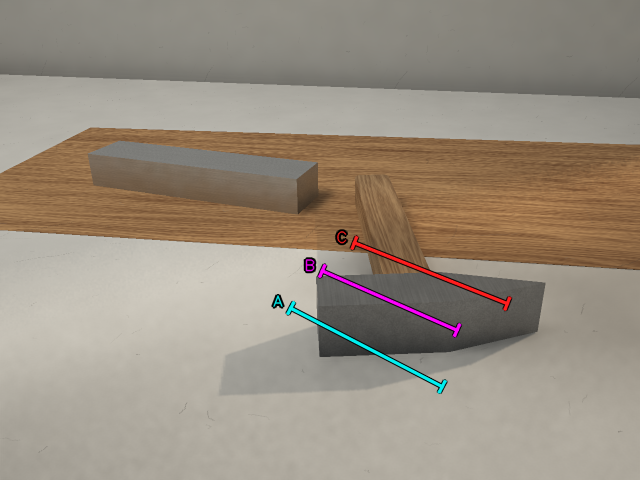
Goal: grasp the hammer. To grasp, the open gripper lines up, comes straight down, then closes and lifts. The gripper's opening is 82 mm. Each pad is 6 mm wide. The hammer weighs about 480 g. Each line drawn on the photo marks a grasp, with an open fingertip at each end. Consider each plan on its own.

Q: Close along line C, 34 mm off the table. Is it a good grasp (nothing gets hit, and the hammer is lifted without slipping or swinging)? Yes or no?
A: No

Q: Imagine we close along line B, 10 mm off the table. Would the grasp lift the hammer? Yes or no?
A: No
